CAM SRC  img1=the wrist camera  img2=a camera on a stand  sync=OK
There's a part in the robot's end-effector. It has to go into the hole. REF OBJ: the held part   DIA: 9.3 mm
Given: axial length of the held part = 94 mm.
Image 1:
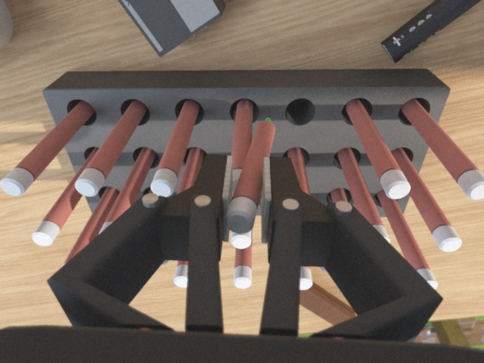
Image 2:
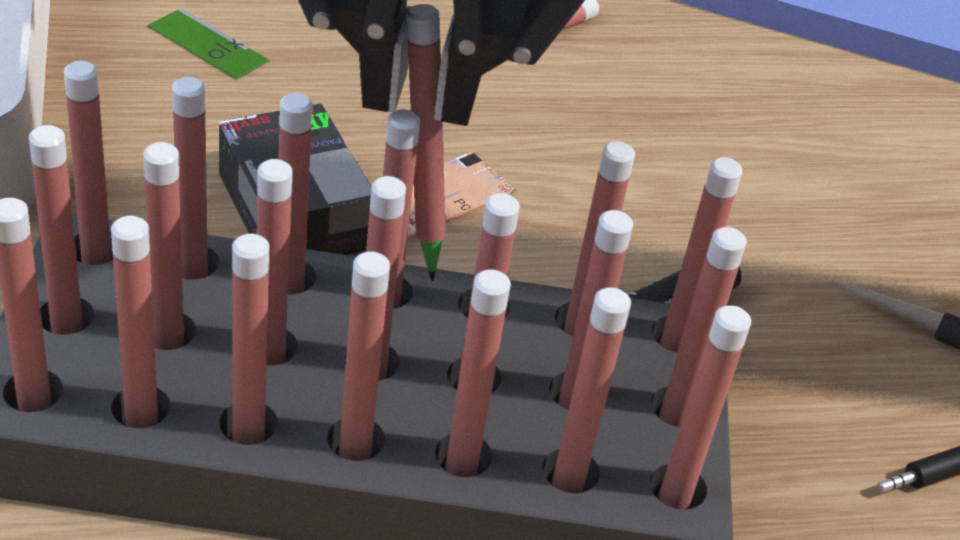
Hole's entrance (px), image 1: (300, 112)
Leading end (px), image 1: (269, 116)
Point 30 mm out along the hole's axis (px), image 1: (306, 139)
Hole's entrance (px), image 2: (484, 305)
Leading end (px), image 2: (432, 280)
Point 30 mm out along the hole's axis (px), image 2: (495, 235)
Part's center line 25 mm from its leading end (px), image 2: (430, 214)
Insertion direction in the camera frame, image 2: [-0.11, 0.73, 0.68]
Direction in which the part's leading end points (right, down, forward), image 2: [0.01, 0.81, 0.59]
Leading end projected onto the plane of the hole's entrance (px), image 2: (430, 295)
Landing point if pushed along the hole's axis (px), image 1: (269, 111)

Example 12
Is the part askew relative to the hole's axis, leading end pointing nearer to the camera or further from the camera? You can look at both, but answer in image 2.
Nearer

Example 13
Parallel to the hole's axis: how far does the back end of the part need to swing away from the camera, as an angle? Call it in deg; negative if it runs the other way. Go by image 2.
-6

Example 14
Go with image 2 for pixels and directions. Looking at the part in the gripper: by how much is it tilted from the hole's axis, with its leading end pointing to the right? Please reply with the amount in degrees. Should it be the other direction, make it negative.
8

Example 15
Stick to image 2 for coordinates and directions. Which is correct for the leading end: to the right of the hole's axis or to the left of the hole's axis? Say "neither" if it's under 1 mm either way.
Left

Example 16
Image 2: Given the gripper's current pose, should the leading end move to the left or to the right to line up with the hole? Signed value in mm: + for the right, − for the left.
17.3

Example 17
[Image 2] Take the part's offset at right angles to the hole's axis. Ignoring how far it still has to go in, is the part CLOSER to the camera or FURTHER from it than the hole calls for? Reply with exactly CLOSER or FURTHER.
FURTHER

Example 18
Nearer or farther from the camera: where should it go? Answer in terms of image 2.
nearer
